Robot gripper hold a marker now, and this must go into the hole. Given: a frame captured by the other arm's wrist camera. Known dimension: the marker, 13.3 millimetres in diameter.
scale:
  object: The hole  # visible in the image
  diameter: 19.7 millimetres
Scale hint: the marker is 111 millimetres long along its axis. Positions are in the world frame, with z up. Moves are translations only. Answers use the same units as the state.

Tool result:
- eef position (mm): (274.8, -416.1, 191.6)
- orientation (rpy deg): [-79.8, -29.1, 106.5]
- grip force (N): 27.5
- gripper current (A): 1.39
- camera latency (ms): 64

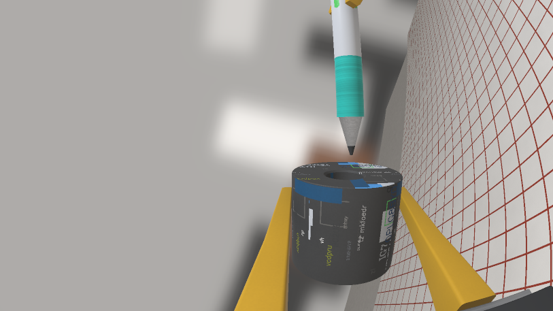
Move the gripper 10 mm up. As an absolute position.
(274.8, -416.1, 201.6)
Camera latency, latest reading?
64 ms
